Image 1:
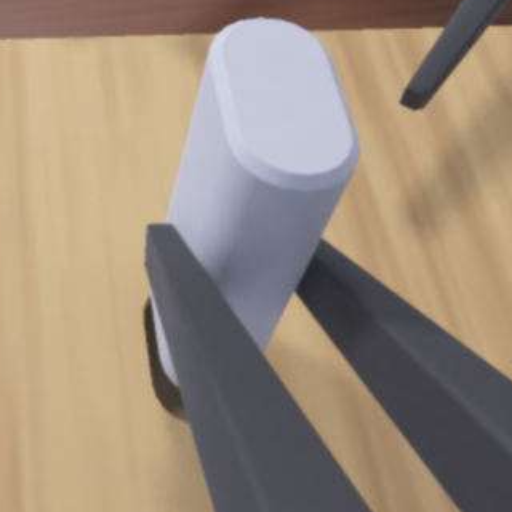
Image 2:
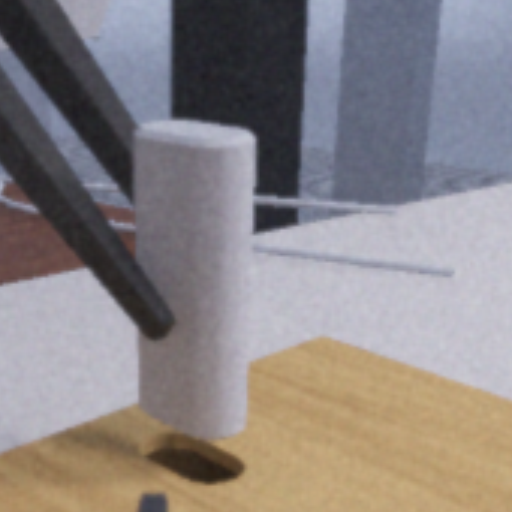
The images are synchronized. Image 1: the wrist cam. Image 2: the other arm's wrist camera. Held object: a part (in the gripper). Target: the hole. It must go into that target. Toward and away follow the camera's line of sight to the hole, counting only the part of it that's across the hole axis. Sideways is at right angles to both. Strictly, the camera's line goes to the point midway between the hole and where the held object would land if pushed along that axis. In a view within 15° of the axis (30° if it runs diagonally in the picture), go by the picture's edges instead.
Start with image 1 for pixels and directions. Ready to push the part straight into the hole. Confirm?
Yes. It's lined up and straight, so push it straight in.
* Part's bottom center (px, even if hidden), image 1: (199, 326)
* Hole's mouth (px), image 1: (191, 350)
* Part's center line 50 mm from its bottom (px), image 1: (280, 101)
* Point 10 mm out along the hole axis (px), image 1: (202, 319)
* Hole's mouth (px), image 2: (190, 456)
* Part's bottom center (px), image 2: (191, 418)
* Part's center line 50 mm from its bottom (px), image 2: (192, 139)
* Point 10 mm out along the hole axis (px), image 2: (191, 408)
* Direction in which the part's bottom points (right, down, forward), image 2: [0.02, 0.91, 0.42]
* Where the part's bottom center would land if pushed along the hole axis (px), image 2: (191, 456)
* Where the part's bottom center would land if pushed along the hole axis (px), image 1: (190, 350)
